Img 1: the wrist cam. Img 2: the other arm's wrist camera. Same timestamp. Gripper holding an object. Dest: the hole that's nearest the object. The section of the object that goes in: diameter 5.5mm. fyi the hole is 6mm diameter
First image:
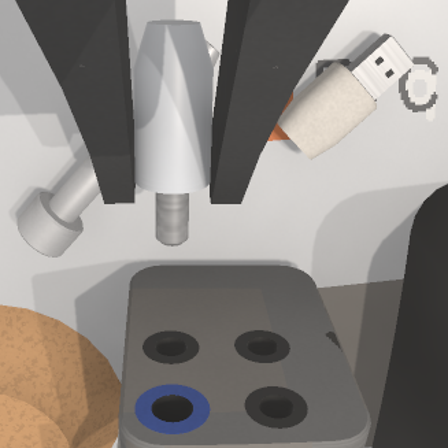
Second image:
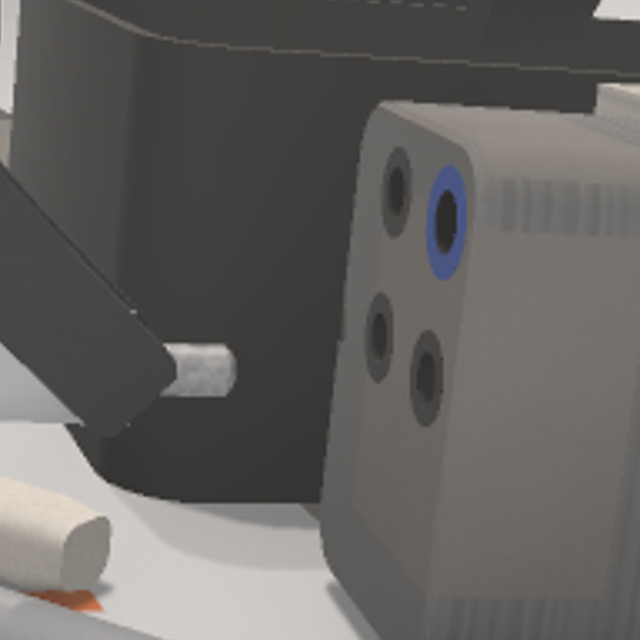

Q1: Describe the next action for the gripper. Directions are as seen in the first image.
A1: It's lined up and straight, so guide it straight in.
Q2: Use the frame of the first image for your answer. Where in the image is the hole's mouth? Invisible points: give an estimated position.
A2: [170, 346]
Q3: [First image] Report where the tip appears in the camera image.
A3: [172, 241]
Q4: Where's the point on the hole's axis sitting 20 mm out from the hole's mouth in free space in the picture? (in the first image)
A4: [171, 251]
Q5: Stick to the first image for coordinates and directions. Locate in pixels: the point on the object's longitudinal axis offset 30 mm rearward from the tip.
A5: [173, 63]
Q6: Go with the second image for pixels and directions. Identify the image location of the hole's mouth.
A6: [426, 378]
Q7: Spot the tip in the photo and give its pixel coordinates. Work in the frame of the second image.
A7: [230, 371]
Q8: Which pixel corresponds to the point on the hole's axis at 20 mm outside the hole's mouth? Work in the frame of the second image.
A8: [248, 372]
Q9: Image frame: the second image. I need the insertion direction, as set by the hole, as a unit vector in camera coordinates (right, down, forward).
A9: [0.97, 0.04, 0.22]
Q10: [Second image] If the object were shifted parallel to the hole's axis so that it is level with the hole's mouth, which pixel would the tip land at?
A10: [426, 378]
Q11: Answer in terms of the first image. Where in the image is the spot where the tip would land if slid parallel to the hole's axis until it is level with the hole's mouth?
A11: [170, 346]
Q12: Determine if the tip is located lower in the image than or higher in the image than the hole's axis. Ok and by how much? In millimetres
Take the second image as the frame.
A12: 0 mm
